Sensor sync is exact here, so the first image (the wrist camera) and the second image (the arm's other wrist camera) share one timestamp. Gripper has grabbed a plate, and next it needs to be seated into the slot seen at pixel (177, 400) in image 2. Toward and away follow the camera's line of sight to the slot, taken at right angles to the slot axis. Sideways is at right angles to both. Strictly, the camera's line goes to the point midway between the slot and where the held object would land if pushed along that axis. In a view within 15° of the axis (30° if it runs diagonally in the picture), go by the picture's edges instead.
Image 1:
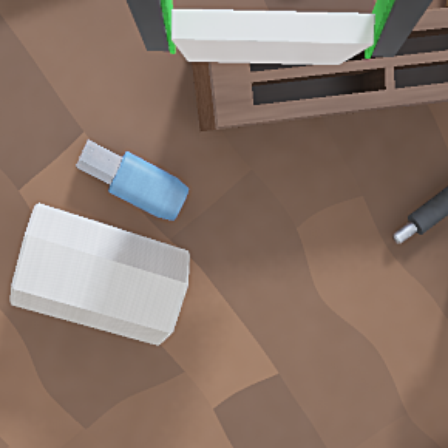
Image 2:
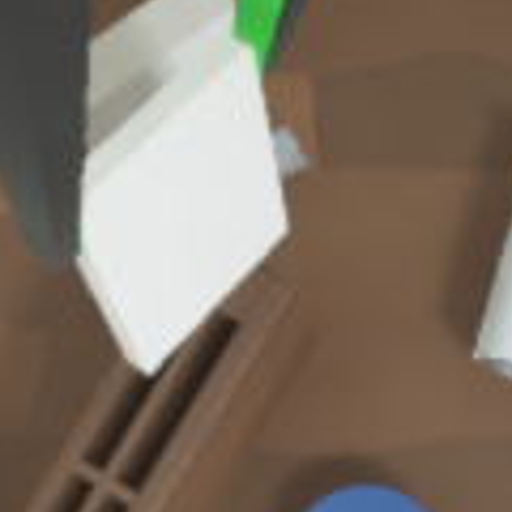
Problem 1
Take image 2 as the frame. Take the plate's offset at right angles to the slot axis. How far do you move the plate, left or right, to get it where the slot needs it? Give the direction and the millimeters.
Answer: 13.7 mm left
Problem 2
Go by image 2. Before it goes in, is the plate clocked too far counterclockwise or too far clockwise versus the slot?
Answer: clockwise
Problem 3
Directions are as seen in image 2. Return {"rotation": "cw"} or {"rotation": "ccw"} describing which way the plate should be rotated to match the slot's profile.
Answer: {"rotation": "ccw"}
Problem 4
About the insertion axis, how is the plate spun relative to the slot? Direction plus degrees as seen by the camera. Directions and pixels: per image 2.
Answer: CW 8°
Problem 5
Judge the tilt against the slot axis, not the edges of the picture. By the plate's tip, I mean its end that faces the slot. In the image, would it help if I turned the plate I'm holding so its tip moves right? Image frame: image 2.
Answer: Yes
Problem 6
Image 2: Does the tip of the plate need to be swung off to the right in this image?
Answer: Yes.
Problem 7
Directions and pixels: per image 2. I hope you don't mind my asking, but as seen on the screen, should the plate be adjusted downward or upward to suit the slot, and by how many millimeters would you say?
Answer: Downward, 20.0 mm
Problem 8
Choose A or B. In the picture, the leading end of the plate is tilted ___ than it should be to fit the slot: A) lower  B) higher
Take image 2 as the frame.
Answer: A
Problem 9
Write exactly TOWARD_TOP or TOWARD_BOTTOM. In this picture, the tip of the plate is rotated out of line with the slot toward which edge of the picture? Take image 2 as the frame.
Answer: TOWARD_BOTTOM
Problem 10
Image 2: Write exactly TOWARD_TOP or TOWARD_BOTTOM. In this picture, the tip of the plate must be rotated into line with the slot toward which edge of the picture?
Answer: TOWARD_TOP
